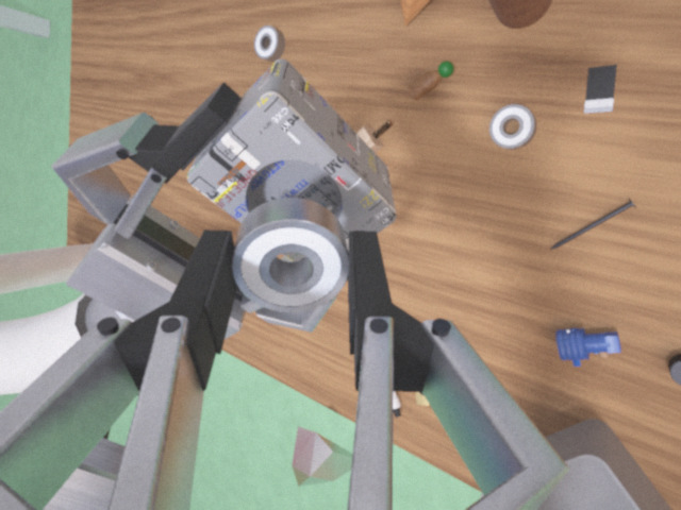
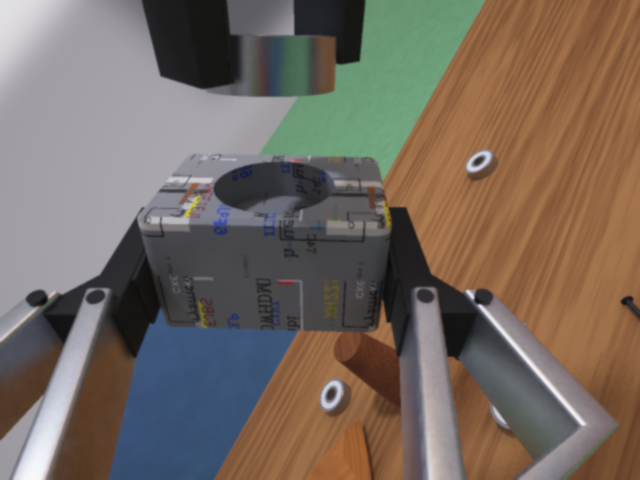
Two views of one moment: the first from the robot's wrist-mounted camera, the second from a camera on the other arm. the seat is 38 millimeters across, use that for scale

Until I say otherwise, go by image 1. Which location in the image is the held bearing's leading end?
[291, 245]

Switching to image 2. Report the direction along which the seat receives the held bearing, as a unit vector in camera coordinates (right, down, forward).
[-0.01, 0.84, 0.54]

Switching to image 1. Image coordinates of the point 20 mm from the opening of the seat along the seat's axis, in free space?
[289, 234]

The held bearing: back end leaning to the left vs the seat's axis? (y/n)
no

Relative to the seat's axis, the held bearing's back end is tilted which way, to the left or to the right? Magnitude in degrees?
right, 4°

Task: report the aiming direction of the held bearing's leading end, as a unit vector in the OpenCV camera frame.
[-0.09, -0.59, 0.80]

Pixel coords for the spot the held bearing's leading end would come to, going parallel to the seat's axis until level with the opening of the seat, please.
[297, 199]

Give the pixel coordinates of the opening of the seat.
[294, 203]

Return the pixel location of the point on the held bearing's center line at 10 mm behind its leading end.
[291, 263]

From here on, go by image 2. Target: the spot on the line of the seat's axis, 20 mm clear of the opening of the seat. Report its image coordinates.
[271, 121]

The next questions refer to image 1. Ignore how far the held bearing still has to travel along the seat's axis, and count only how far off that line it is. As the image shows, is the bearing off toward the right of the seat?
Yes

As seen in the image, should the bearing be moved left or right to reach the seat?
Left

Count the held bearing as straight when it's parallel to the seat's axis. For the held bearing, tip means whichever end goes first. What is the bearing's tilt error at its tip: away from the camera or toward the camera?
The tip is off by 5° away from the camera.

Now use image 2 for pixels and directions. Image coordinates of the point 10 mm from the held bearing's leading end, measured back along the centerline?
[268, 49]

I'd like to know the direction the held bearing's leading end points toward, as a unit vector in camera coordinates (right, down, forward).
[-0.02, 0.90, 0.44]

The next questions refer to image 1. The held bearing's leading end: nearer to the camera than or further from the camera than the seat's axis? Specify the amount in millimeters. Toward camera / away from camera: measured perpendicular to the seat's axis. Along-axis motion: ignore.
nearer, 2.0 mm

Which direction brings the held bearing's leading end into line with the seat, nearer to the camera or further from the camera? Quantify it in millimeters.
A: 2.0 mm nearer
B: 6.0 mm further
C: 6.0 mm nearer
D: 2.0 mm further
D

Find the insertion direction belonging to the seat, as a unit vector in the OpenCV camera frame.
[-0.01, -0.65, 0.76]

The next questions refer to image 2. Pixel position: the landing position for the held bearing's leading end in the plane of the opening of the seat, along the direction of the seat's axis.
[274, 181]

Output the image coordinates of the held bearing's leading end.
[269, 88]

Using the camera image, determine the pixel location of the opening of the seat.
[274, 184]

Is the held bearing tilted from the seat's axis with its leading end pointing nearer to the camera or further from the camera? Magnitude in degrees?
nearer, 6°
